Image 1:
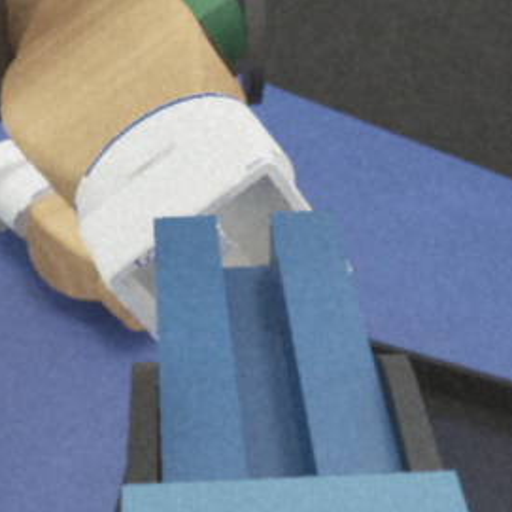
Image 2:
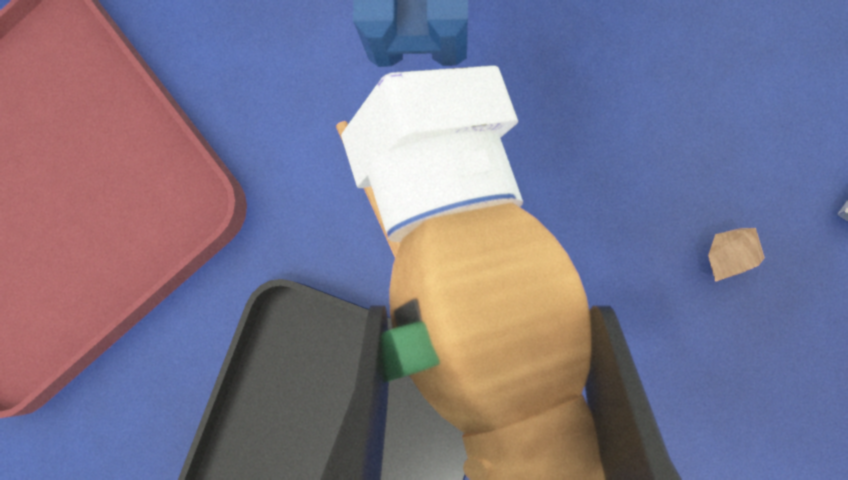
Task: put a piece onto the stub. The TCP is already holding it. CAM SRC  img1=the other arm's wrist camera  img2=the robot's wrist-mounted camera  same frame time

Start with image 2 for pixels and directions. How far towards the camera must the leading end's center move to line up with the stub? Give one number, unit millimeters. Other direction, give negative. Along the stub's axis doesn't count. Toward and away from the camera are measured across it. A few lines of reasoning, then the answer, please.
Image 2: leading end at (417, 101), stub at (414, 52)
Image 1: leading end at (234, 277), stub at (241, 277)
Let g be the gap along the axis, d the offset away from image 2's camera, and s the offset to the right in image 2
s ≈ 0.6 mm
In image 2 it looks 8.6 mm out along the axis: 0.94 g + 0.34 d = 8.6
In image 1 it looks 0.1 mm out along the axis: 0.56 g - 0.83 d + 0.04 s = 0.1
Solving: g = 7.4 mm, d = 4.9 mm
So: +4.9

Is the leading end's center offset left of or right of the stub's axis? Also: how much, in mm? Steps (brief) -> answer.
Leading end at (417, 101), stub at (414, 52)
Gap along the axis ≈ 7.3 mm
Pushed straight on, it lands at (417, 62)
Its miss has a component of 3.2 px right
Scale that way ≈ 5.64 px/mm
Offset = 3.2 / 5.64 = 0.6 mm
So: 0.6 mm right

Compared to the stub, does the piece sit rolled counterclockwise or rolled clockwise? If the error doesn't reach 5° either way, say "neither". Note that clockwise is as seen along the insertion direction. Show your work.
Across its leading end, its midline runs from (359, 107) to (469, 96)
Matched to the stub, that would run from (356, 122) to (478, 81)
So it's rolled about 30° clockwise
So: Clockwise

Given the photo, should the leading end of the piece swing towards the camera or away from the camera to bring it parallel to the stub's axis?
Towards

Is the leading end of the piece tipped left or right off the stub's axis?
Left

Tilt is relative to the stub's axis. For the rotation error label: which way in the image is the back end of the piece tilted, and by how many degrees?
Right, 18°

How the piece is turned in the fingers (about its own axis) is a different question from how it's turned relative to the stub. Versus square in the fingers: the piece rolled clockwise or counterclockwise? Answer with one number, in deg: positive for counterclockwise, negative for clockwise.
-28
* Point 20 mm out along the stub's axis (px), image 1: (228, 184)
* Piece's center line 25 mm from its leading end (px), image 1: (159, 161)
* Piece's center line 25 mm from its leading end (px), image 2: (460, 231)
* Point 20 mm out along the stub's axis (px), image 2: (413, 166)
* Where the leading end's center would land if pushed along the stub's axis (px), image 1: (239, 315)
